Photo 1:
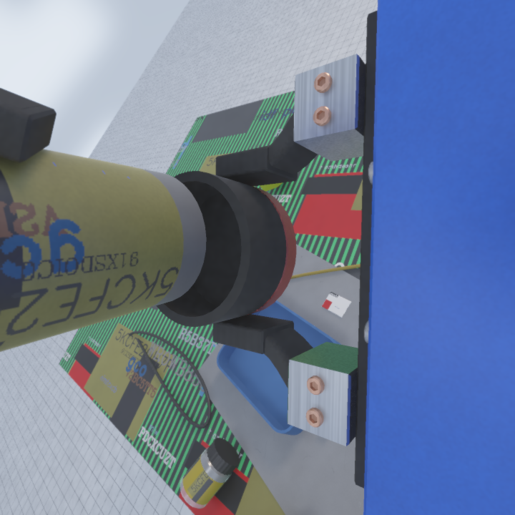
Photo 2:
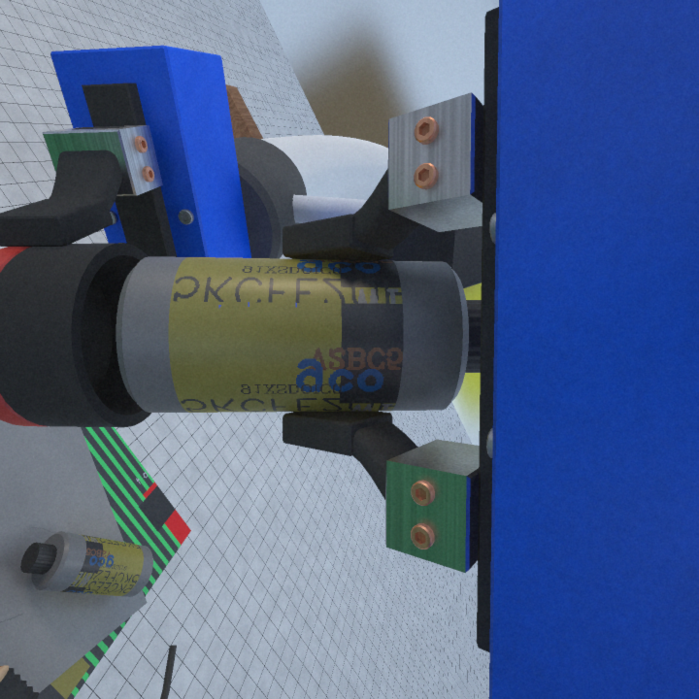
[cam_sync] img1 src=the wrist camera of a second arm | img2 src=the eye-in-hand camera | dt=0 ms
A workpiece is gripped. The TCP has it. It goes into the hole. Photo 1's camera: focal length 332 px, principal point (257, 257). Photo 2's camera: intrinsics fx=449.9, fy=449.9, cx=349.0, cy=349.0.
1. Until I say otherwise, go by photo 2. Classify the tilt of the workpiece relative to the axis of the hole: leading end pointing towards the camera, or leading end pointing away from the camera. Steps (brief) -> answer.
If it were straight, the workpiece would be seen about 62° from end-on
It's seen about 70° from end-on
Its rear end leans 70 - 62 = 8° away from the camera, so its leading end points towards the camera
So: Towards
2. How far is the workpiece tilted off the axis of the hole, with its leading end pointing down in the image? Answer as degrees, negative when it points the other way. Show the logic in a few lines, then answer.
Leading end at (146, 335)
50 mm back along its center line: (353, 336)
If it were straight, that would be at (354, 334)
The difference has a component of 1.6 px down in the image
At about 4.16 px/mm, that's 1.6 / 4.16 = 0.4 mm
Its rear end leans asin(0.4 / 50) = 0° that way
So: 0
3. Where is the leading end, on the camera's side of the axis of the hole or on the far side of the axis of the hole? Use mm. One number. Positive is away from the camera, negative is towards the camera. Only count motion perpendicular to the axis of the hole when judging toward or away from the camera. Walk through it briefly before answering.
Photo 2: leading end at (146, 335), hole at (133, 335)
Photo 1: leading end at (157, 238), hole at (187, 249)
Let g be the gap along the axis, d the offset away from photo 2's camera, and s the offset downward in photo 2
s ≈ -0.1 mm
In photo 2 it looks 2.8 mm out along the axis: 0.87 g + 0.5 d = 2.8
In photo 1 it looks 8.4 mm out along the axis: 0.72 g - 0.61 d + 0.33 s = 8.4
Solving: g = 6.7 mm, d = -6.0 mm
So: -6.0
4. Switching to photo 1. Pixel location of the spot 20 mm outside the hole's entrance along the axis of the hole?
(127, 247)
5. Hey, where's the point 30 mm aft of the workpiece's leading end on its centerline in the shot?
(54, 243)
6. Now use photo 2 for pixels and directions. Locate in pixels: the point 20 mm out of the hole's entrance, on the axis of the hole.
(209, 335)
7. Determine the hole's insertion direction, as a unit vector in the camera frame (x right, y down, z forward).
[-1.00, 0.00, 0.07]
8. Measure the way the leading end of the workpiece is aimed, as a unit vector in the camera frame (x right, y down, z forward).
[-1.00, 0.00, -0.08]
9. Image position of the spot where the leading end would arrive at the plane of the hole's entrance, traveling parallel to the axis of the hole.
(119, 335)
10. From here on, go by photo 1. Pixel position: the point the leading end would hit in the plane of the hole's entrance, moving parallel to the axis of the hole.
(175, 239)
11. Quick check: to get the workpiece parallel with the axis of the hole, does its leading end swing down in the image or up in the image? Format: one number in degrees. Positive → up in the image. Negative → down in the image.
-4
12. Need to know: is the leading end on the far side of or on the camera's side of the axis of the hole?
Far side
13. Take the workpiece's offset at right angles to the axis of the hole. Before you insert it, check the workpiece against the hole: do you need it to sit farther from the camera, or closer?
Closer
